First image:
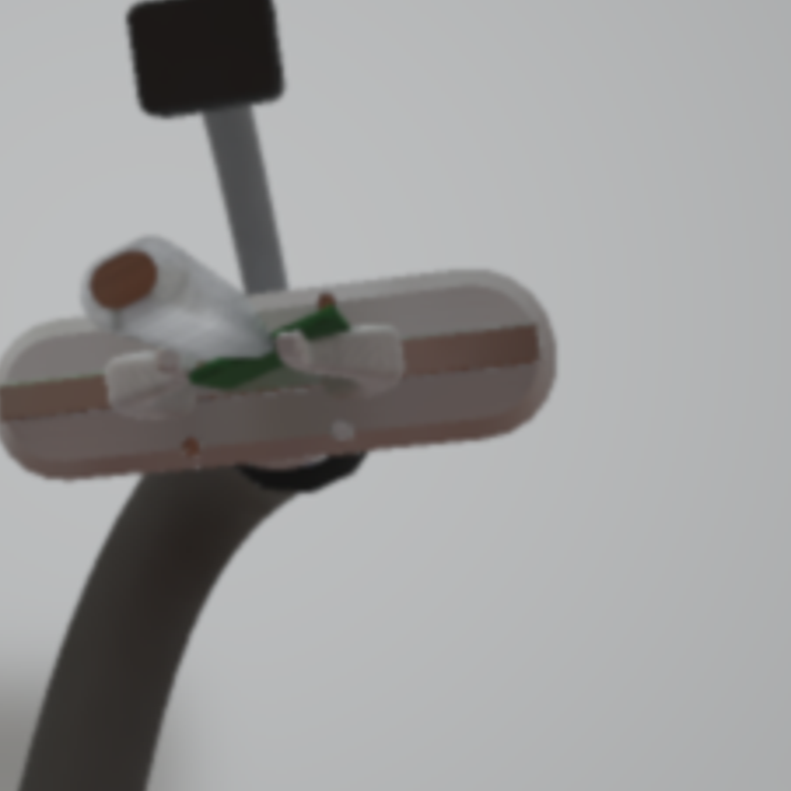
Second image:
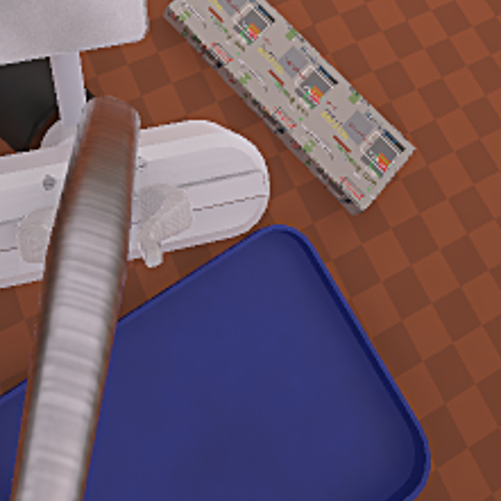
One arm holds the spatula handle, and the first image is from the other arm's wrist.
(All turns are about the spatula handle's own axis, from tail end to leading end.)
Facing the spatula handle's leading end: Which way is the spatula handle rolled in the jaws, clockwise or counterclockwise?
Counterclockwise
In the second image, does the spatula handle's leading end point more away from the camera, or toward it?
Away
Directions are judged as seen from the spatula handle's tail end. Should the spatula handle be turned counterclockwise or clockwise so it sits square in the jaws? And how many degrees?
Counterclockwise, 18 degrees
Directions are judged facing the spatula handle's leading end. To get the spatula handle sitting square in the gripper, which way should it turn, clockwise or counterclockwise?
Clockwise
